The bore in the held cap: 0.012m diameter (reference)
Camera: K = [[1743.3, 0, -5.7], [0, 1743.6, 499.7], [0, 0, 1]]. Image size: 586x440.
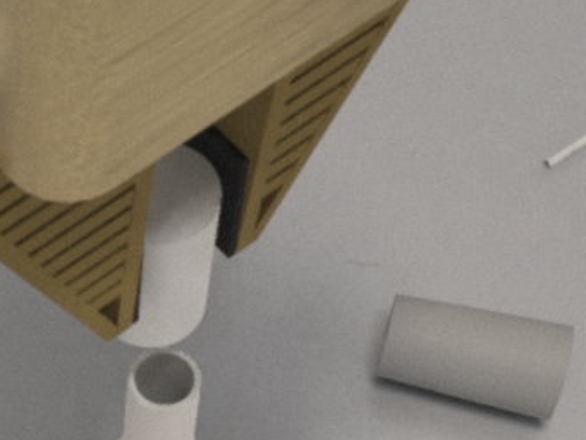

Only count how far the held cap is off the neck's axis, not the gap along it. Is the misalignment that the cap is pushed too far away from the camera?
Yes
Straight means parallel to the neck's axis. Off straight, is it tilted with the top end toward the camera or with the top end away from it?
Top toward
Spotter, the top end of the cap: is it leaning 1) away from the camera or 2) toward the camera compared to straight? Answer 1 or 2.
2
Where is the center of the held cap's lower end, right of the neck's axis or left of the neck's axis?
left
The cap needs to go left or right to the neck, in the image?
Right
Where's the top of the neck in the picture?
x=164, y=378
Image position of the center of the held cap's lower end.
x=150, y=300
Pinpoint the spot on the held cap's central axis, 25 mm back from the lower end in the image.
x=158, y=204
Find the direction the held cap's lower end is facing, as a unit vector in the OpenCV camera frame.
[0.04, 0.41, 0.91]
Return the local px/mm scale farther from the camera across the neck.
5.6
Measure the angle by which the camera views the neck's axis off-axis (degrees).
30.6 deg
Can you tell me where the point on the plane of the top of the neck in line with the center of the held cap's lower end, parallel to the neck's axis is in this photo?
x=145, y=361
